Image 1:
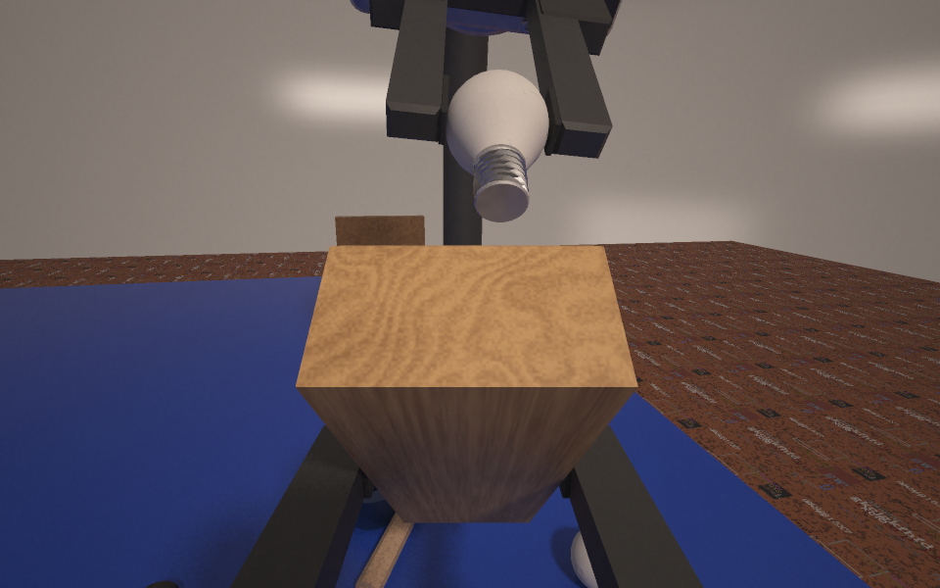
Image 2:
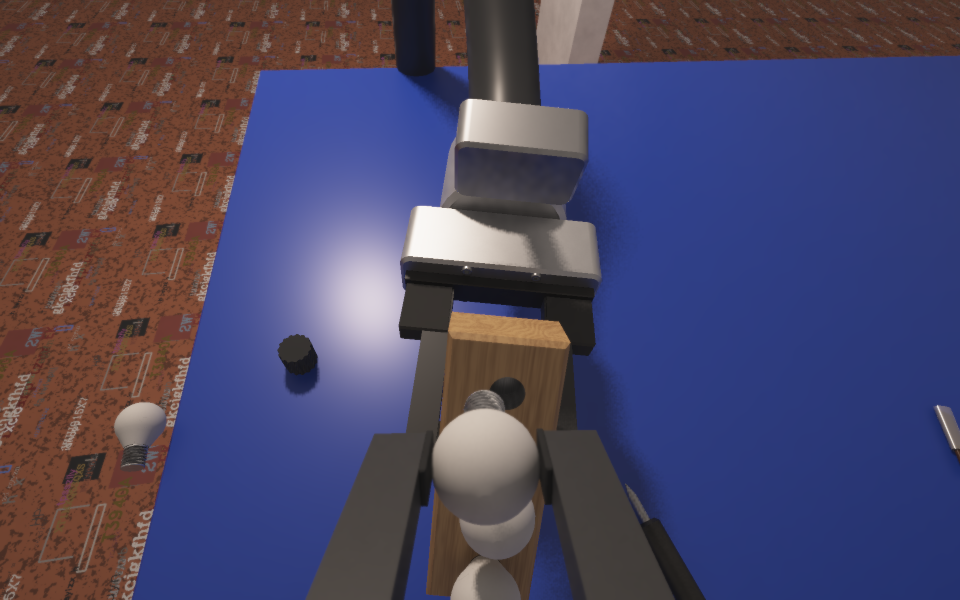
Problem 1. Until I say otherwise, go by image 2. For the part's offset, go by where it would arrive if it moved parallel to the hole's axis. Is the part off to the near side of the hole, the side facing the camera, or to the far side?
near
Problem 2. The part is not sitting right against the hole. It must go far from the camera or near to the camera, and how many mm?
Far from the camera, by 7.7 mm.
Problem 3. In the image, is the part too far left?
Yes
